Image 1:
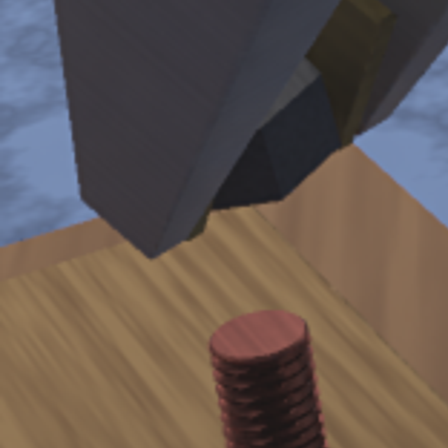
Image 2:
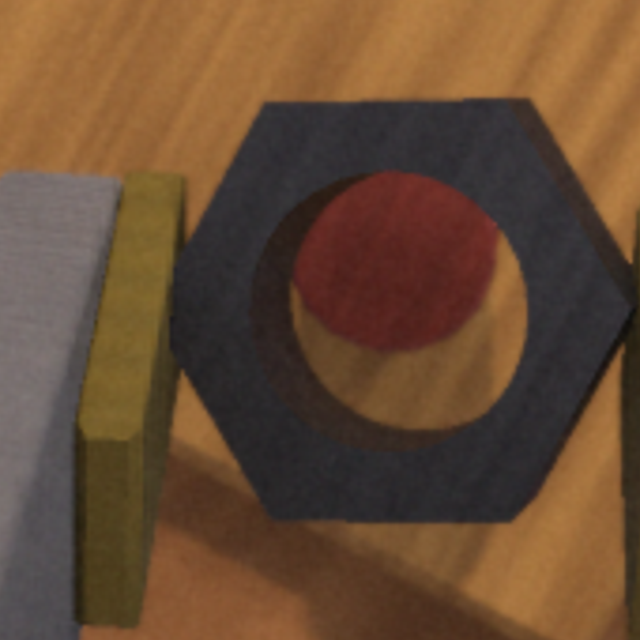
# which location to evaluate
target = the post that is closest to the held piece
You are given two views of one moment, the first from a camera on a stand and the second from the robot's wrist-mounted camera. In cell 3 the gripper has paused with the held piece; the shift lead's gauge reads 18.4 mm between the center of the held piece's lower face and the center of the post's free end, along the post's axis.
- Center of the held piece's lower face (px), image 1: [247, 161]
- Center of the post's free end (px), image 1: [258, 333]
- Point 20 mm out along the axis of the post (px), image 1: [227, 151]
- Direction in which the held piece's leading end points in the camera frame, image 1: [0.14, 0.86, 0.50]
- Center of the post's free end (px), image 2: [392, 248]
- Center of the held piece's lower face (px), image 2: [421, 298]
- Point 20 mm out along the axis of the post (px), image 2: [388, 276]
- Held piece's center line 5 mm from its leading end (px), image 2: [401, 306]
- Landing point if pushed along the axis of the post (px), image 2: [421, 270]
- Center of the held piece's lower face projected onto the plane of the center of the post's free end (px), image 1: [275, 329]

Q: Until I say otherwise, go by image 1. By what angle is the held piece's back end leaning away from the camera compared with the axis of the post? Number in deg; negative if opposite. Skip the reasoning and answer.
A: -6

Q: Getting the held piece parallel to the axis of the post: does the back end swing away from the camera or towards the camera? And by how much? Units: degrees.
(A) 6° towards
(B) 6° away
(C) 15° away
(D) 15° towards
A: B

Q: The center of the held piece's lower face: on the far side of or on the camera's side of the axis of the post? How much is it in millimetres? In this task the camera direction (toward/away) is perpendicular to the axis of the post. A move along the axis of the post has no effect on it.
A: 0 mm

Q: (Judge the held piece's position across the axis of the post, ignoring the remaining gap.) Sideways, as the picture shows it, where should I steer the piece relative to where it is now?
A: Further left

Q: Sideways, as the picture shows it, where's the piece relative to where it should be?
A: Too far right

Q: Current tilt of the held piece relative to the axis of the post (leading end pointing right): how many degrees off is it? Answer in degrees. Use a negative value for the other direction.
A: 6
